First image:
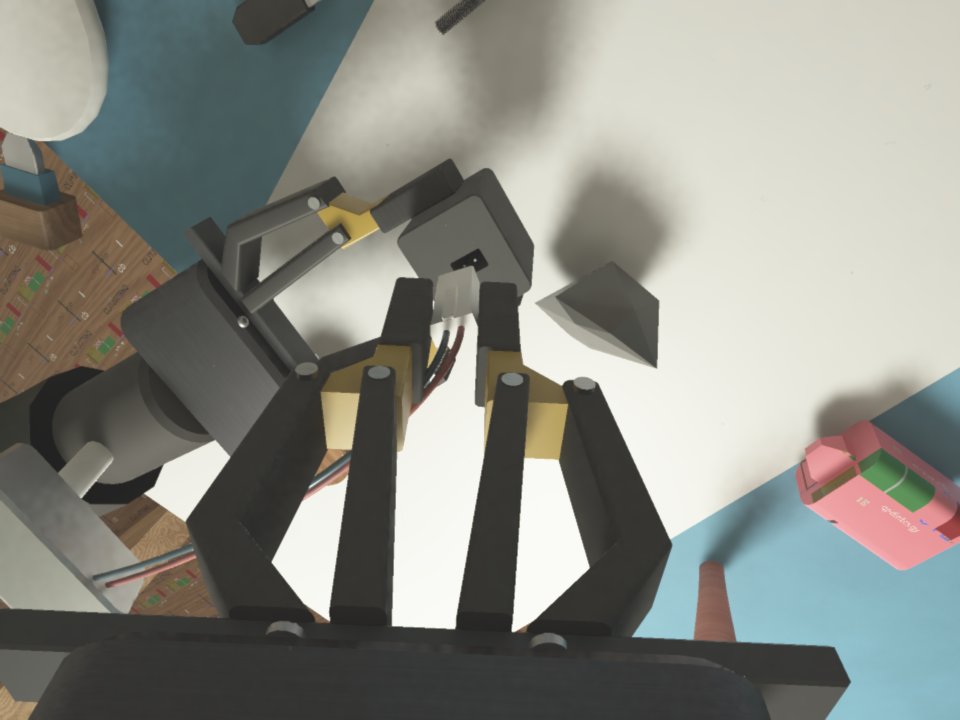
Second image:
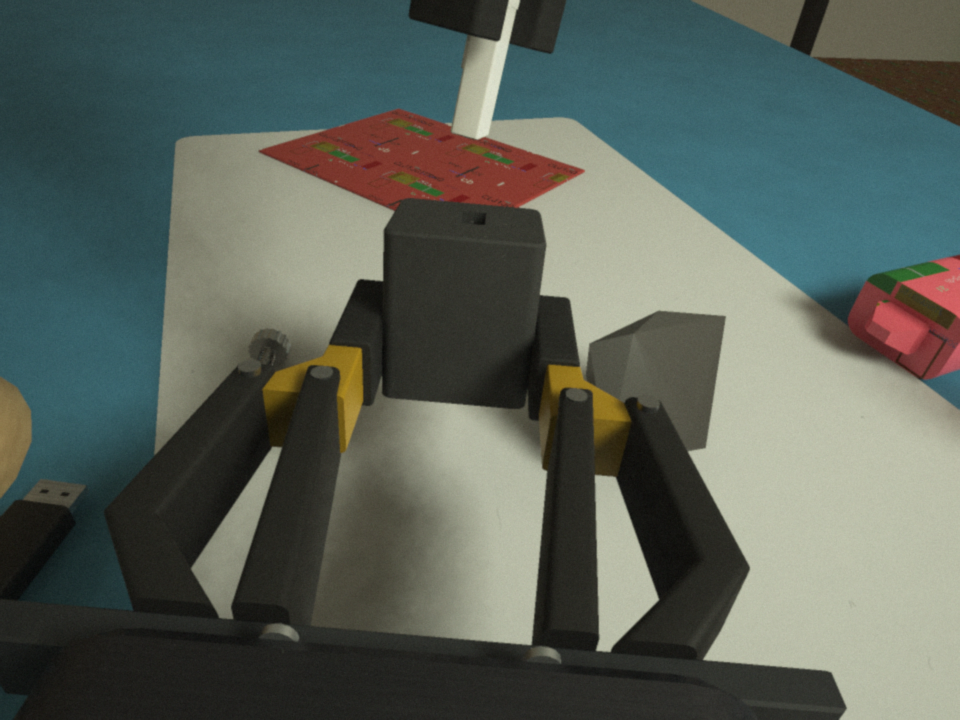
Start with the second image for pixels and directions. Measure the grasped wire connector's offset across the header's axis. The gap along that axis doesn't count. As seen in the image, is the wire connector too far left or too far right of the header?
Too far left

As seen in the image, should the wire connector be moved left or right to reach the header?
Right

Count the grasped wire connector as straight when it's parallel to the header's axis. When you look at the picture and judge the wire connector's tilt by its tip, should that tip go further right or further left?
The tip should go further right.

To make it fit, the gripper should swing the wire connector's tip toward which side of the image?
Right

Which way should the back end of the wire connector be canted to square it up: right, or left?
It should be canted left.
